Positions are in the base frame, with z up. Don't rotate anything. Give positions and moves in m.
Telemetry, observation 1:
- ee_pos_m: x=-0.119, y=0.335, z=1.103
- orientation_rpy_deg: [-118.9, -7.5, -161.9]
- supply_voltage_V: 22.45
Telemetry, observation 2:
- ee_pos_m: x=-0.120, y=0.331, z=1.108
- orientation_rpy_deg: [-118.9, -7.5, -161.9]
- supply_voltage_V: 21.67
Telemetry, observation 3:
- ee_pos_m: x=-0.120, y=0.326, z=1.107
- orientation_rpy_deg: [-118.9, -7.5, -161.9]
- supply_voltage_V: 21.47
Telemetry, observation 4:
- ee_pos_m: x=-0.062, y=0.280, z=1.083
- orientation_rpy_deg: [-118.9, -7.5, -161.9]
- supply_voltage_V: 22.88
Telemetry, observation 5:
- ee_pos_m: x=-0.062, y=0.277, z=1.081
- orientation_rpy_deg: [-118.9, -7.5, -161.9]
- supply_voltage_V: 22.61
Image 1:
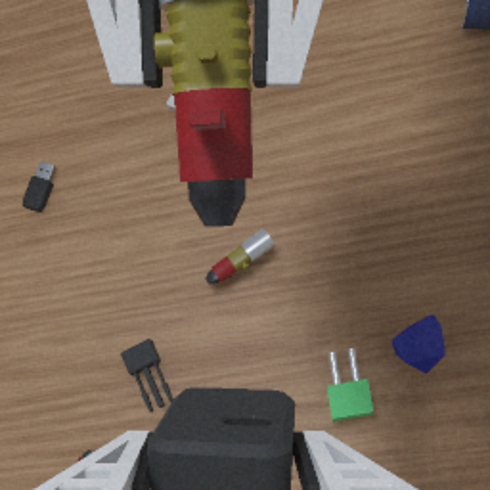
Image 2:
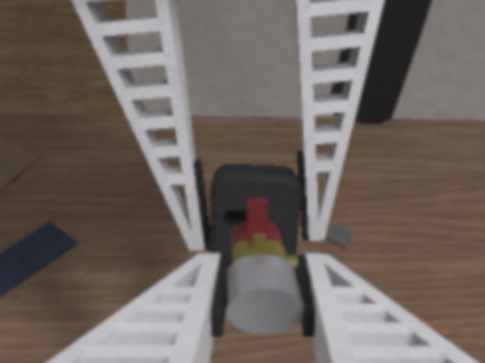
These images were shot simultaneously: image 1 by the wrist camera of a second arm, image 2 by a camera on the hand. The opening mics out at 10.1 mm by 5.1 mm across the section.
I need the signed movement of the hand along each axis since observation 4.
x=0.000, y=-0.003, z=-0.002
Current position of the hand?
x=-0.062, y=0.277, z=1.081
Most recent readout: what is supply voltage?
22.61 V
